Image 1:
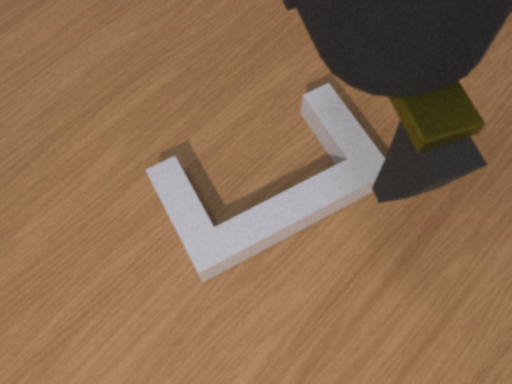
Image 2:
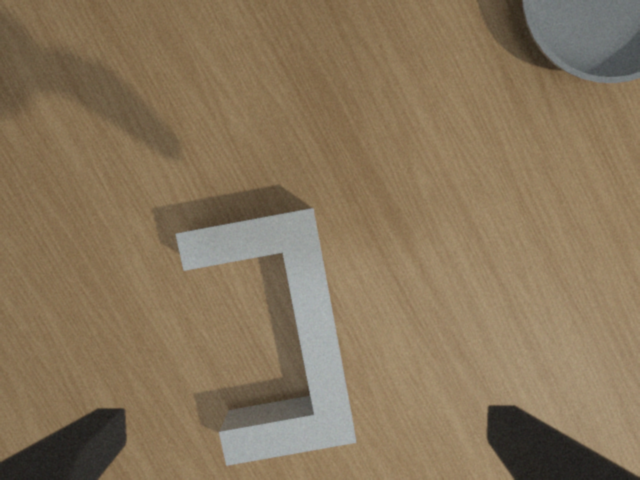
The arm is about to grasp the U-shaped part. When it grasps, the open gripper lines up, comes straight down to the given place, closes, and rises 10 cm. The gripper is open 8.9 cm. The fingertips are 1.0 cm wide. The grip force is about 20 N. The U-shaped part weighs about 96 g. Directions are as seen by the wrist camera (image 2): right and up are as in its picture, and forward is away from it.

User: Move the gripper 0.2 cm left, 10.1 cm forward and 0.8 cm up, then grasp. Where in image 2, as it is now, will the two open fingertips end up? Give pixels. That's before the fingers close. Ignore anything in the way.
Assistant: (224, 311) and (394, 309)

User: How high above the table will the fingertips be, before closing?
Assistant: 2.8 cm

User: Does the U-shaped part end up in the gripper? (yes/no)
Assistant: no
